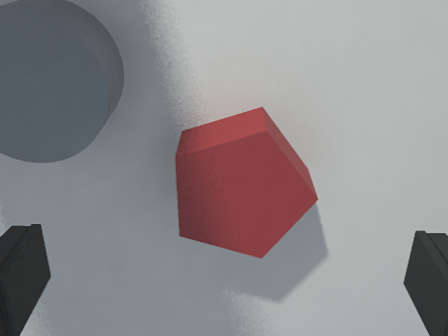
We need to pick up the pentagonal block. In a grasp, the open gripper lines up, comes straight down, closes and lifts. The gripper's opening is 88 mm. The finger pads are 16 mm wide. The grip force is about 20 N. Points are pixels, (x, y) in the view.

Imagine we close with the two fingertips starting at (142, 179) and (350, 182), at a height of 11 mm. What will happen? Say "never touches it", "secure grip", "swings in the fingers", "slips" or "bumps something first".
secure grip
